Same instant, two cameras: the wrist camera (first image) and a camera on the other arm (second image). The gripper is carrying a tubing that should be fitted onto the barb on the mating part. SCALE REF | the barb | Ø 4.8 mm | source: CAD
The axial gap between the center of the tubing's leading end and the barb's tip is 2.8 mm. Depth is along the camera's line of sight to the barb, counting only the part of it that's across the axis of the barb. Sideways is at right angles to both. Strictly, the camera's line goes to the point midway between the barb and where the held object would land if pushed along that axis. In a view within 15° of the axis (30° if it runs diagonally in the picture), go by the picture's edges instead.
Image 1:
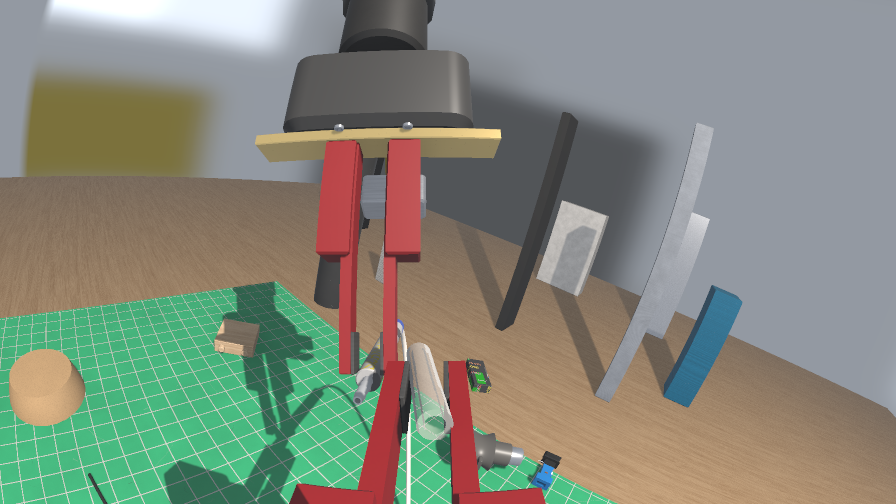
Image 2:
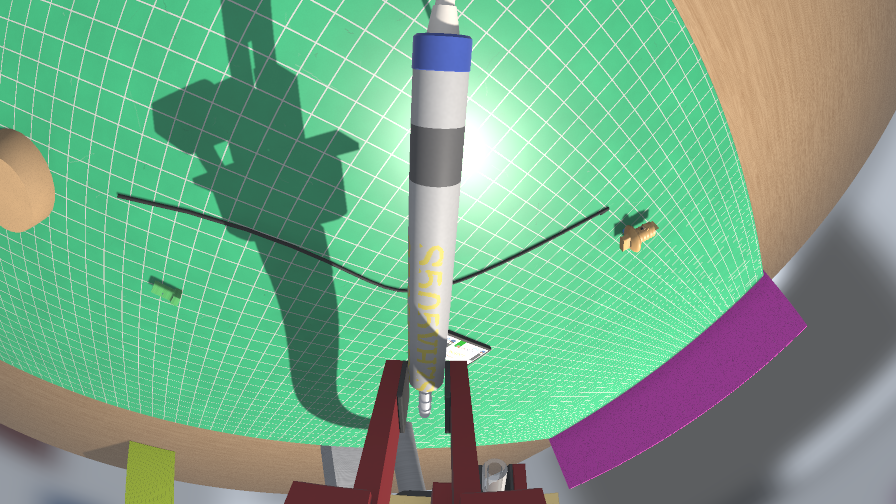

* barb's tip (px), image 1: (357, 400)
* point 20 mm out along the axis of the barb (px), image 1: (344, 425)
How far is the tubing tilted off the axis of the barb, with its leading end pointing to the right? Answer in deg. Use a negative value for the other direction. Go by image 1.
-8.0
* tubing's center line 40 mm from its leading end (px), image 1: (430, 405)
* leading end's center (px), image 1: (418, 353)
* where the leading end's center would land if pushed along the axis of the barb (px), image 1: (419, 351)
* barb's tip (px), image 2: (424, 413)
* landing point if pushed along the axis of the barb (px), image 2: (496, 465)
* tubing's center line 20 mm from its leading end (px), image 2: (493, 488)
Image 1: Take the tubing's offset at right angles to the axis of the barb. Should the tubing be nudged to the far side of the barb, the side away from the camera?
Yes
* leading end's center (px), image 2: (494, 468)
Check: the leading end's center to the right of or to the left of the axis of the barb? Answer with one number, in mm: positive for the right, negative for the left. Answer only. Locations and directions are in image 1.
14.7
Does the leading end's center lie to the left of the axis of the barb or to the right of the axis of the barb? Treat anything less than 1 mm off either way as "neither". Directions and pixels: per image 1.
right
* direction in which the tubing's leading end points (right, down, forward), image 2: [-0.08, -0.85, -0.52]
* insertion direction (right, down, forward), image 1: [0.00, -0.03, 1.00]
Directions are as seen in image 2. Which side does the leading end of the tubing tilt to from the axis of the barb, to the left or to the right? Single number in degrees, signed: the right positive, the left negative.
-7.6
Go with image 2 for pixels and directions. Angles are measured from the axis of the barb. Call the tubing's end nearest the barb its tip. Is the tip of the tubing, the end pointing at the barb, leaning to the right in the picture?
No
